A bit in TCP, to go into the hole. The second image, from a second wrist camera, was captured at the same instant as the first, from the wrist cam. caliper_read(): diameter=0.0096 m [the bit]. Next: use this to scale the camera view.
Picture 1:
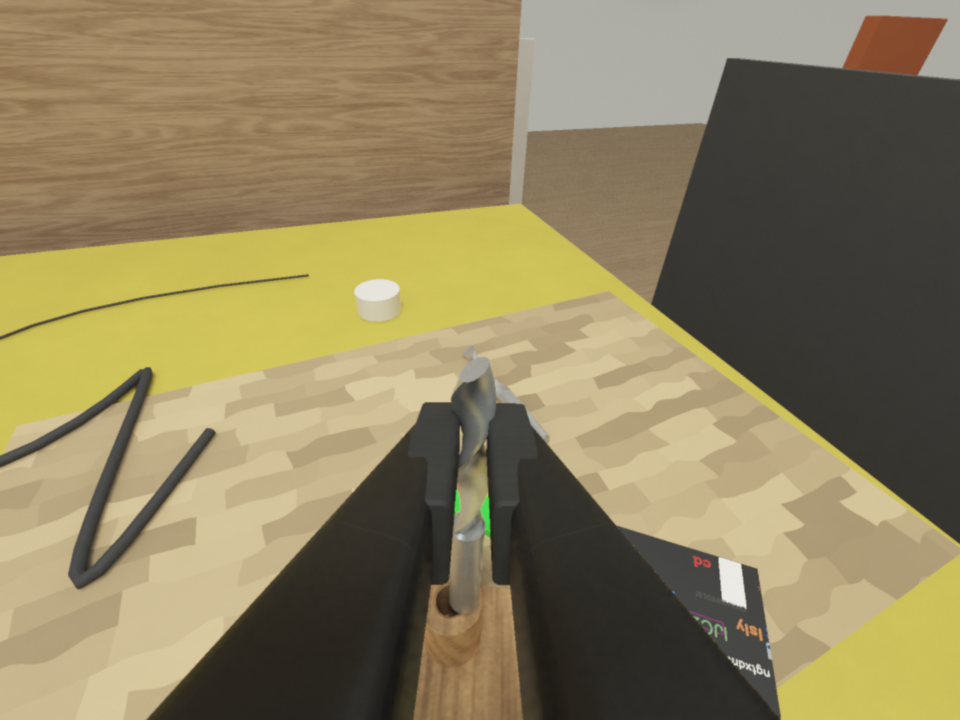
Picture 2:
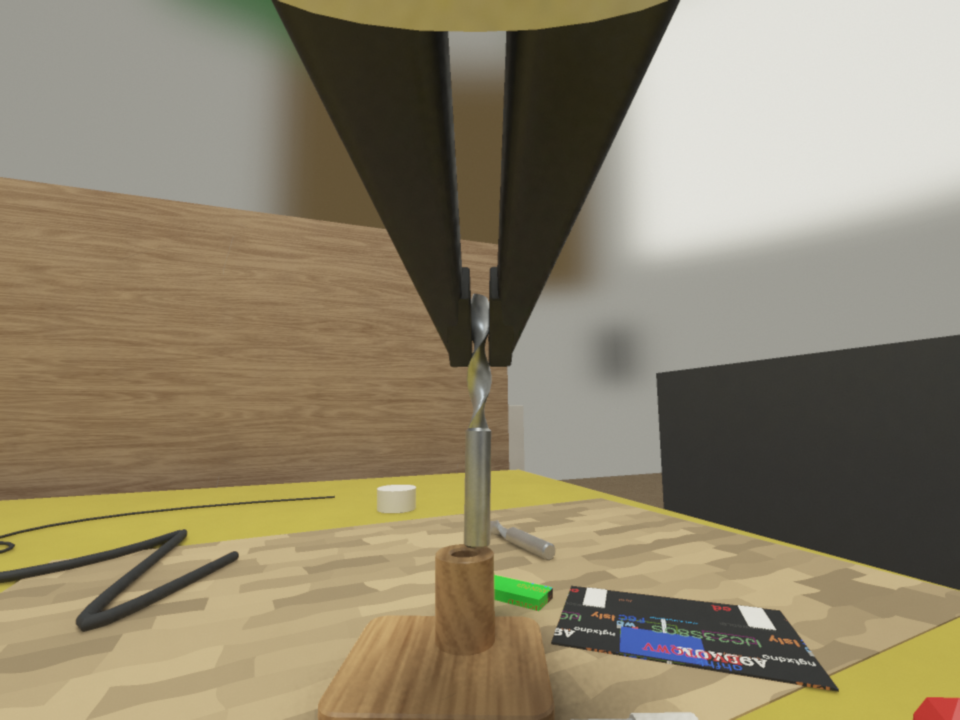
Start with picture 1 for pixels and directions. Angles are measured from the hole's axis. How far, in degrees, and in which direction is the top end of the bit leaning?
2° to the right

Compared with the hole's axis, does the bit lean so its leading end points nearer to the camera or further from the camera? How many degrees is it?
3 degrees nearer

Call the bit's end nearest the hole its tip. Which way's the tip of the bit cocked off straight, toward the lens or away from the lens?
Toward

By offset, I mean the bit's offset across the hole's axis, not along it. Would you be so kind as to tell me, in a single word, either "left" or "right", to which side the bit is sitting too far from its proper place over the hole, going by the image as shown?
right

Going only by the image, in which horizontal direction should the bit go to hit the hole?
Leftward

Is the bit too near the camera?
Yes

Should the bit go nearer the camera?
No
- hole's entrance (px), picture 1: [450, 599]
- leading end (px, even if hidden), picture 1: [464, 599]
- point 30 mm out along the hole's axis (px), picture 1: [448, 552]
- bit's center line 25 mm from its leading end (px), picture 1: [466, 557]
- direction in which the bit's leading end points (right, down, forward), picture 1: [-0.05, 0.81, 0.58]
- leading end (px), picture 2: [476, 546]
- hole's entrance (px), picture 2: [464, 552]
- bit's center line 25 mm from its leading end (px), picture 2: [477, 474]
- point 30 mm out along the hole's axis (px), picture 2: [464, 467]
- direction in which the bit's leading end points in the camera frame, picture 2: [-0.01, 0.99, -0.16]
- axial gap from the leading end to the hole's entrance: 2 mm
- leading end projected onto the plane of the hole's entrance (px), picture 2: [476, 553]
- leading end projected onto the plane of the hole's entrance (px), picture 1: [464, 602]

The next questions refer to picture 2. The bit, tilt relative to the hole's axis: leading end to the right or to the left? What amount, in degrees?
1 degree left
